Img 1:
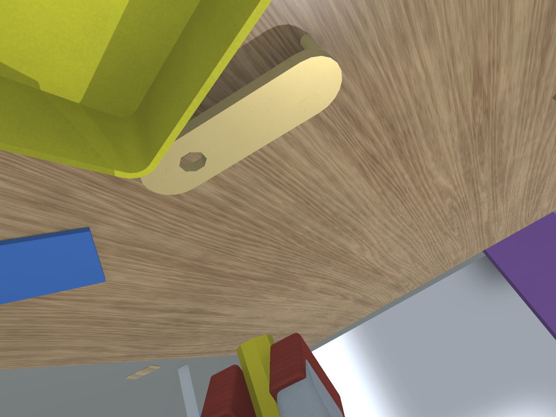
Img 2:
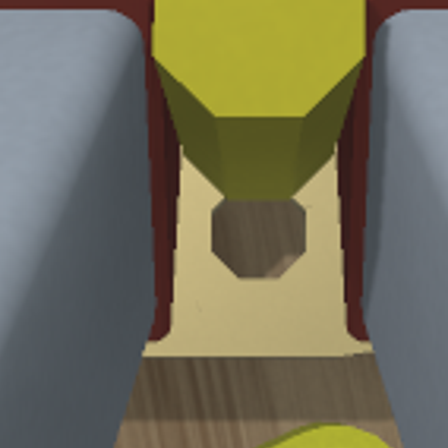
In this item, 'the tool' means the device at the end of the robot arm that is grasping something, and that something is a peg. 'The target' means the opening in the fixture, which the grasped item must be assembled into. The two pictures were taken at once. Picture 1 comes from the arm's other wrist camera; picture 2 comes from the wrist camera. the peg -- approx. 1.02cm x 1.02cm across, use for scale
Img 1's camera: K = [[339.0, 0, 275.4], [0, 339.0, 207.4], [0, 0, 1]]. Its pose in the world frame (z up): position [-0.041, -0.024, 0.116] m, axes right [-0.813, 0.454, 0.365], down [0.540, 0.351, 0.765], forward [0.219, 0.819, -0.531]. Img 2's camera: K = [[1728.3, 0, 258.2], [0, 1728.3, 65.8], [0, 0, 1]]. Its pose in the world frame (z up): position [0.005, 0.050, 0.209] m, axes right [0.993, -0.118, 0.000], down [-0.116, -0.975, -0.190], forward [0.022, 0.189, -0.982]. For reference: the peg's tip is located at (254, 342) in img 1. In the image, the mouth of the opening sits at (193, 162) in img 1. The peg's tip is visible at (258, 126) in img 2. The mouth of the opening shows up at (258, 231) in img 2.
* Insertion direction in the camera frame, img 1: [-0.36, -0.77, 0.53]
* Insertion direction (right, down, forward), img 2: [0.00, 0.19, 0.98]
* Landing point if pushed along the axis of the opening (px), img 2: (258, 231)
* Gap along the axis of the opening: 75.9 mm
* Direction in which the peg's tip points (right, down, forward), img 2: [0.00, 0.19, 0.98]
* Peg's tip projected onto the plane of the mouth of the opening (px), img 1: (193, 162)
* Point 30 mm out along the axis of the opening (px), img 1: (212, 219)
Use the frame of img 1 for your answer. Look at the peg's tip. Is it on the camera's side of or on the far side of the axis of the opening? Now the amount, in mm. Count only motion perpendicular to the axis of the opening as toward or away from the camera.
Camera's side, 0.1 mm
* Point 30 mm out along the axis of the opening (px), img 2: (258, 200)
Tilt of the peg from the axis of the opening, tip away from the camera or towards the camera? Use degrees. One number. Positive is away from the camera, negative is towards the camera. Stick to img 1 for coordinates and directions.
0
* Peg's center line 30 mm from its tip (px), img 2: (258, 37)
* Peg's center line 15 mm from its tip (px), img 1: (272, 397)
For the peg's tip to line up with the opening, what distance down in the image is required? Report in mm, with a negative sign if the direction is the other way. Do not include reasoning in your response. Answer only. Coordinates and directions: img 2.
-0.1
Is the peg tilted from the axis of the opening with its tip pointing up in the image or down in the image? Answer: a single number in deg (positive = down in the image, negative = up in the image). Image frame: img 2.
0
